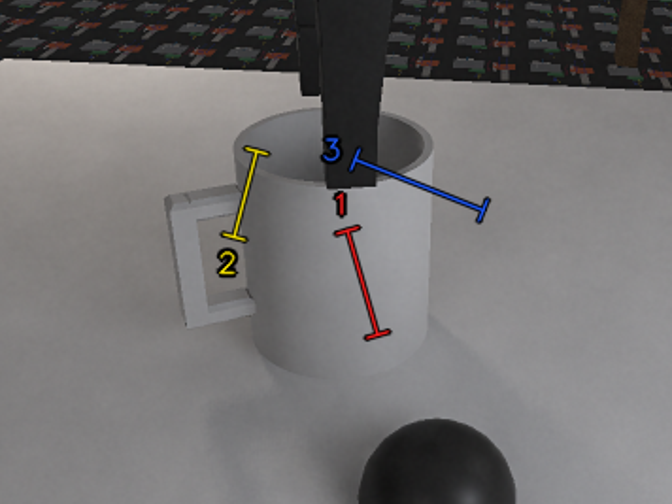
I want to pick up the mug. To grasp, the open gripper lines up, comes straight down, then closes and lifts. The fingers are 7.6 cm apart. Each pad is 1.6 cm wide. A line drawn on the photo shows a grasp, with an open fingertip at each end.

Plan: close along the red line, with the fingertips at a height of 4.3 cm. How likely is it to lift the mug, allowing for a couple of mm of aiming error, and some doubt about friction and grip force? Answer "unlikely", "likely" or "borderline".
likely
